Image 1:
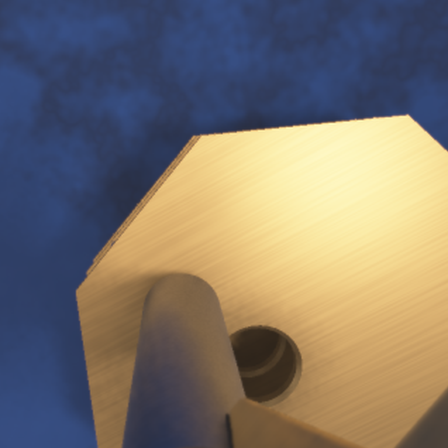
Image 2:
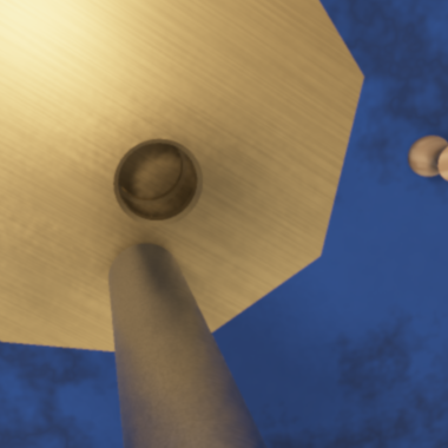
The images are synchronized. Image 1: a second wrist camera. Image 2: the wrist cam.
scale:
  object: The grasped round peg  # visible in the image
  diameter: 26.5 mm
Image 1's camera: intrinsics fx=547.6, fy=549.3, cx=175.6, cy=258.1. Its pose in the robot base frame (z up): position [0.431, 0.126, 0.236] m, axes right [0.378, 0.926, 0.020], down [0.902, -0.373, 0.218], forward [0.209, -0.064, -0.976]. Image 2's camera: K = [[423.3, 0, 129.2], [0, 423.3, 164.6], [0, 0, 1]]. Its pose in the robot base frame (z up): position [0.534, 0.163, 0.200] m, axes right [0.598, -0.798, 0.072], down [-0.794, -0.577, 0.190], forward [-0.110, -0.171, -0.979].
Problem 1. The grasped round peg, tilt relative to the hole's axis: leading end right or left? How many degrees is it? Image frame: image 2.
left, 1°
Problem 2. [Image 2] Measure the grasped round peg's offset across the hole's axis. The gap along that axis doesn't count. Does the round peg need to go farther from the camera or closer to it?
Closer to the camera, by 31.1 mm.
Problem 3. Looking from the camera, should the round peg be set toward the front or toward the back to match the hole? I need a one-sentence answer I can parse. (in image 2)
It should be set toward the front.
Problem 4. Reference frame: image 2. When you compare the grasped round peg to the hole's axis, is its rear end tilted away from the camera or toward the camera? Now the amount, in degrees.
0°
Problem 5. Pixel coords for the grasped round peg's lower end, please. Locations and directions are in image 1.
[181, 310]
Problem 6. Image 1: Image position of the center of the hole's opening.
[257, 368]
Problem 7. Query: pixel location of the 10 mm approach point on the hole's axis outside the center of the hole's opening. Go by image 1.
[262, 380]
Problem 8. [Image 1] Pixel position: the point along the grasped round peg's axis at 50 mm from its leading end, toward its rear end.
[185, 375]
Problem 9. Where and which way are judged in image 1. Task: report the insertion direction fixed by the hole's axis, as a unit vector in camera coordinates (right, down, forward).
[-0.02, -0.22, 0.98]
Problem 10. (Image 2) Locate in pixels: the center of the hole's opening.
[158, 183]
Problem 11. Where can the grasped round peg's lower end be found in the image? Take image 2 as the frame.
[144, 277]
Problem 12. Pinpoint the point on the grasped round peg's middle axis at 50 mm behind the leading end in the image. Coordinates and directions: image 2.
[169, 367]
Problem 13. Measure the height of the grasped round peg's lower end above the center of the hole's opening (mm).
2.0 mm
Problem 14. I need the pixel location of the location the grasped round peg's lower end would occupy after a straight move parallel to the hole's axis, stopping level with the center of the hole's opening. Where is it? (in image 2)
[143, 275]
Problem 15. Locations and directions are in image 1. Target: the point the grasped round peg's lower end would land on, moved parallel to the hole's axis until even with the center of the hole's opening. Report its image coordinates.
[181, 308]
